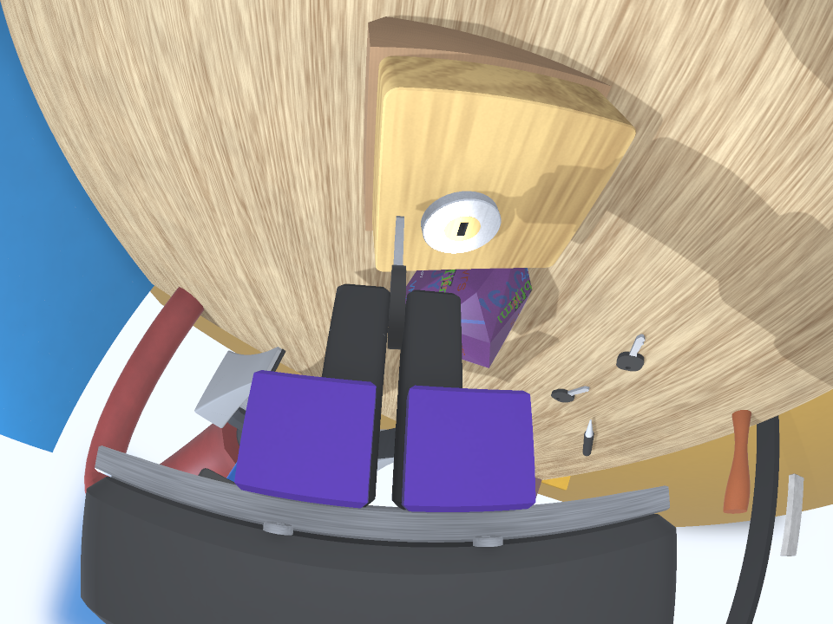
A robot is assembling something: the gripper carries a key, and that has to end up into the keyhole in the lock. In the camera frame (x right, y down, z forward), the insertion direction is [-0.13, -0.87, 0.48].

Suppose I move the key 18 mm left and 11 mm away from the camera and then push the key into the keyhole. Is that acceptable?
No. That move goes the wrong way. Tilt the key's back end 7° right and 3° away from the camera, pivoting on its tip. Move the key 18 mm right and 11 mm away from the camera. Then slide it straight in.

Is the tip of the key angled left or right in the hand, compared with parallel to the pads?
Left

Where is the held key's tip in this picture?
(400, 218)

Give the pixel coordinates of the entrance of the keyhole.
(462, 229)

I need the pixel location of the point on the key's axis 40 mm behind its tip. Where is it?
(395, 338)

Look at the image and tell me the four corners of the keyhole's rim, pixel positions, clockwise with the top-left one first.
(460, 222), (468, 222), (464, 235), (456, 235)

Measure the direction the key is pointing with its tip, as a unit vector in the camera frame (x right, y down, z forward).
[0.00, -0.86, 0.51]

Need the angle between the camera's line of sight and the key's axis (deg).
44°

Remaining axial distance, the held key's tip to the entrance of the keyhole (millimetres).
0 mm

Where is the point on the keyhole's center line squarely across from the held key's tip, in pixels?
(462, 229)

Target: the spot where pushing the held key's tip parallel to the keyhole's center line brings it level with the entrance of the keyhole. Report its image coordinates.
(399, 217)

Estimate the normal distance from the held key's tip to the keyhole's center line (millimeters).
22 mm
